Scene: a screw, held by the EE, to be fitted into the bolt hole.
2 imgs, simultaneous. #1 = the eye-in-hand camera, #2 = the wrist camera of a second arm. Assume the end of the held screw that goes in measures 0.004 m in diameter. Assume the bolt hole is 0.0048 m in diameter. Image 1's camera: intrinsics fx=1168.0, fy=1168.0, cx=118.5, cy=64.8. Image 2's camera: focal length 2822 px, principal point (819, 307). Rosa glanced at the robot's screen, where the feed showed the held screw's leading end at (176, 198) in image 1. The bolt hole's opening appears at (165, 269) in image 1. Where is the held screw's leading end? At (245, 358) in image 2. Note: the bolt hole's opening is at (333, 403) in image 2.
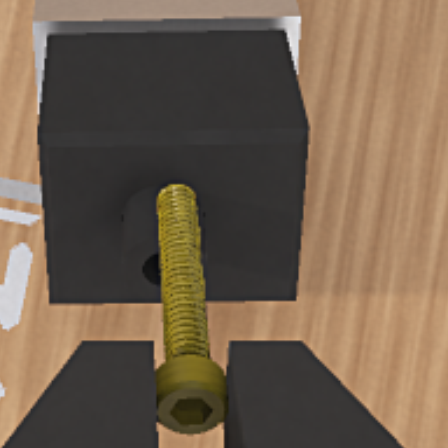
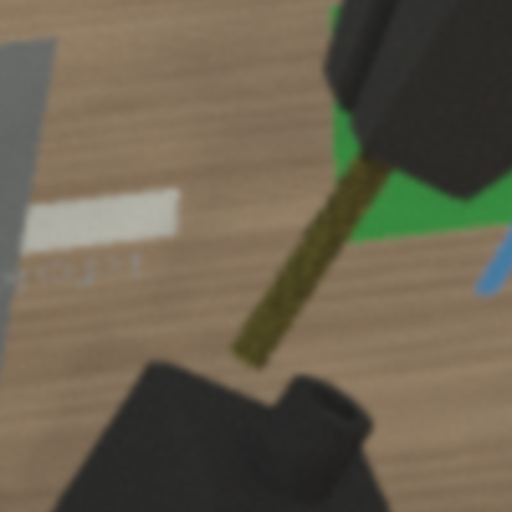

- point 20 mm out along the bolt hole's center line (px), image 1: (172, 417)
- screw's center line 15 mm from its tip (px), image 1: (183, 302)
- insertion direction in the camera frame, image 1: [0.00, -0.52, 0.85]
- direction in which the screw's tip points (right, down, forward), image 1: [0.00, -0.52, 0.85]
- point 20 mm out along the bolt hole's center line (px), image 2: (448, 232)
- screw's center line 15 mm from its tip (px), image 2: (332, 227)
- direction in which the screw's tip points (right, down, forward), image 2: [-0.57, 0.80, 0.21]
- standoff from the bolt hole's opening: 0 mm
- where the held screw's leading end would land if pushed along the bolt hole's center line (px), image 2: (244, 359)
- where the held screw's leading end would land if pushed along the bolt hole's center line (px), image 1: (176, 197)
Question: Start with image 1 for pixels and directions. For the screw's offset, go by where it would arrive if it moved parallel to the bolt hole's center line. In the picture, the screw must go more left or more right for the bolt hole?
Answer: More left
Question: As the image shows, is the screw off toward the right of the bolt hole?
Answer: Yes
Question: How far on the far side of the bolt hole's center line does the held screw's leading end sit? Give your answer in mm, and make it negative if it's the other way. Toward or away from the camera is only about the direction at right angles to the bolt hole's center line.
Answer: -9
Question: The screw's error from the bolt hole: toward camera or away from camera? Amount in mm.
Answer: Toward camera, 9 mm.
